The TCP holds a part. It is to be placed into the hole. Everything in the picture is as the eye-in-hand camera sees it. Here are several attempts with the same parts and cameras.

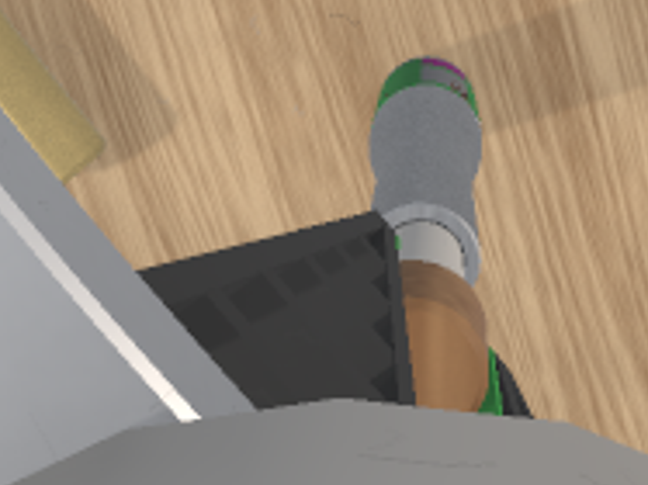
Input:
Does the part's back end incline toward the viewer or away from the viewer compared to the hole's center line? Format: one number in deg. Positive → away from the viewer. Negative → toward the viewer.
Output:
-1.6
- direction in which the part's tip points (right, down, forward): [0.02, -0.15, 0.99]

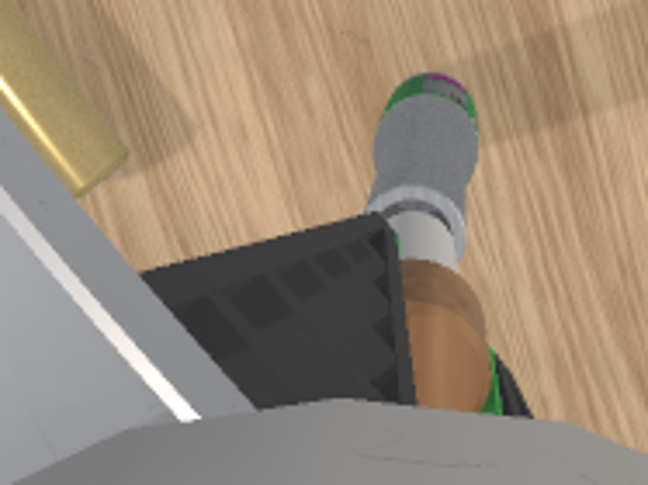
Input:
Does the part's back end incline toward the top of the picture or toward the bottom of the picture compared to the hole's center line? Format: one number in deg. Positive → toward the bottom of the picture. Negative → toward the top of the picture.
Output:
3.2
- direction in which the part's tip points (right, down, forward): [-0.01, -0.19, 0.98]

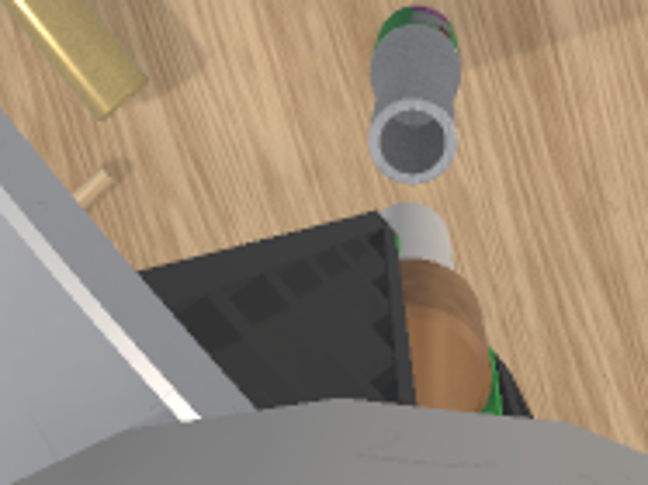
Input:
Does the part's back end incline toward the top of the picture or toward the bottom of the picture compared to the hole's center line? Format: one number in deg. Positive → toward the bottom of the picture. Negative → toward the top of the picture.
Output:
2.3
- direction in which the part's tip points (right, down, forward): [-0.03, -0.24, 0.97]

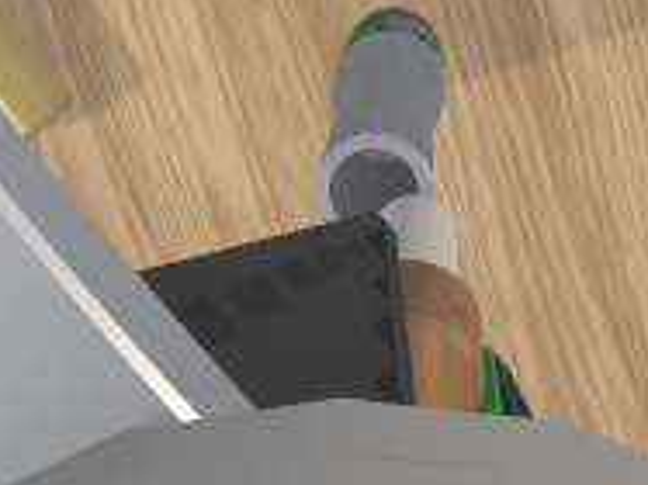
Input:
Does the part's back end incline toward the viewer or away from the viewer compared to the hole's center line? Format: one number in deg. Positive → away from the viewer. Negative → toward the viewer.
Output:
4.9
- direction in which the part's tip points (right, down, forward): [0.01, -0.27, 0.96]

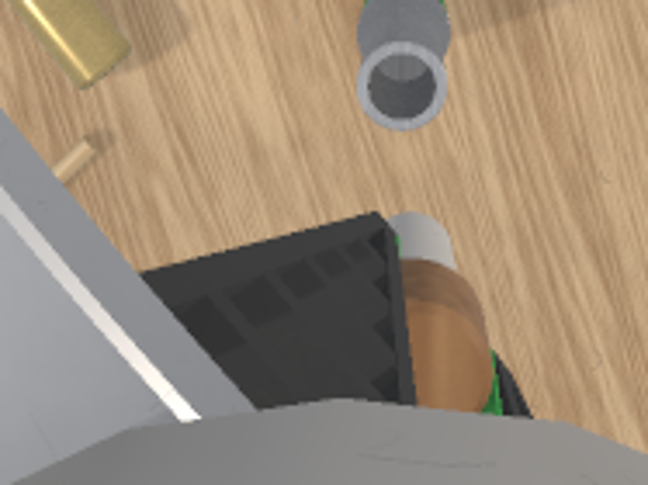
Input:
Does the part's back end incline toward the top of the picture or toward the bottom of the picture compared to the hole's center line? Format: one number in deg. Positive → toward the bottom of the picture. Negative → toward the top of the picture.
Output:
0.2
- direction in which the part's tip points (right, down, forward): [-0.03, -0.19, 0.98]

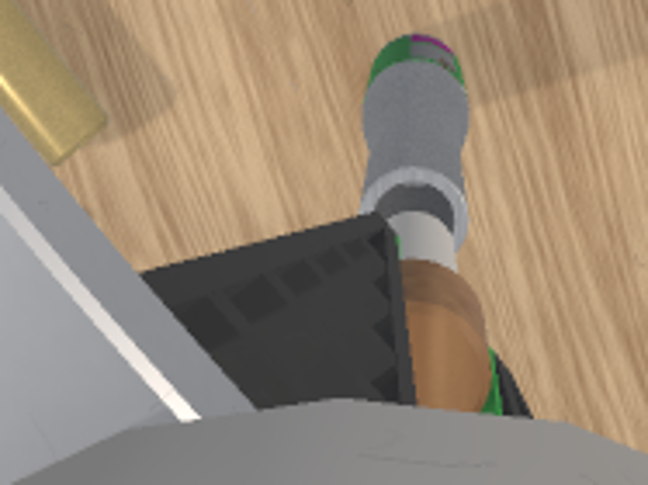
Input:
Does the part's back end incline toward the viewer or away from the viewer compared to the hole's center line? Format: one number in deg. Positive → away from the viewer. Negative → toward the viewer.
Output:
0.0
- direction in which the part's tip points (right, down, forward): [-0.01, -0.19, 0.98]

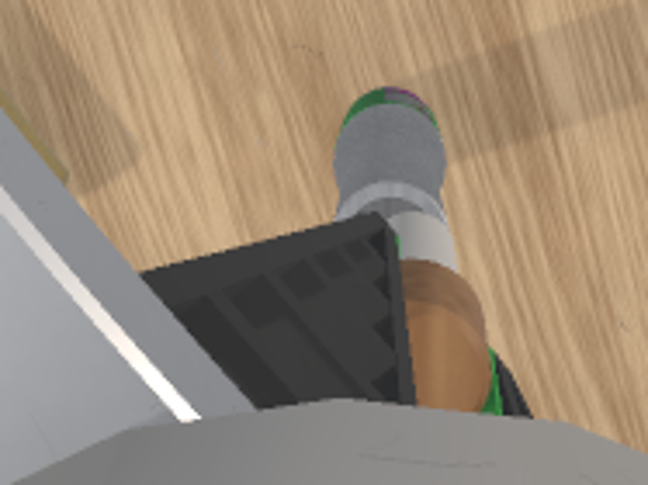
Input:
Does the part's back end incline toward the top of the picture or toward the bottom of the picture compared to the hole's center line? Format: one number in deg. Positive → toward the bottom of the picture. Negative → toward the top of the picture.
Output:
5.8
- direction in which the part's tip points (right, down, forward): [-0.01, -0.19, 0.98]

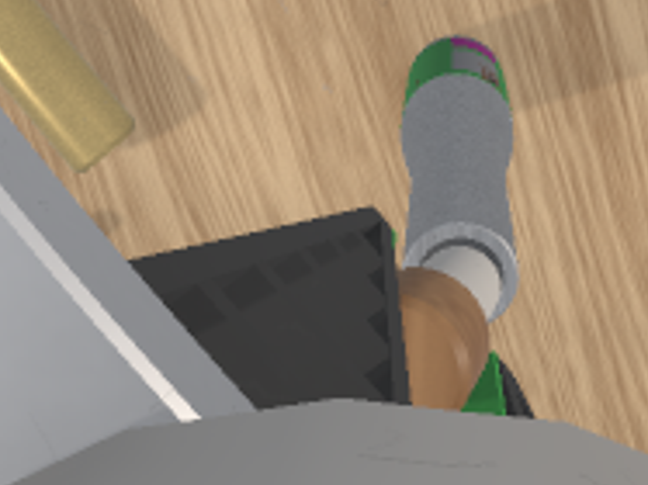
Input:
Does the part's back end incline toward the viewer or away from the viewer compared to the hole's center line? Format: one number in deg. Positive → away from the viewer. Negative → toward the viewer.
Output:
-10.7
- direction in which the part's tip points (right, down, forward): [0.19, -0.06, 0.98]
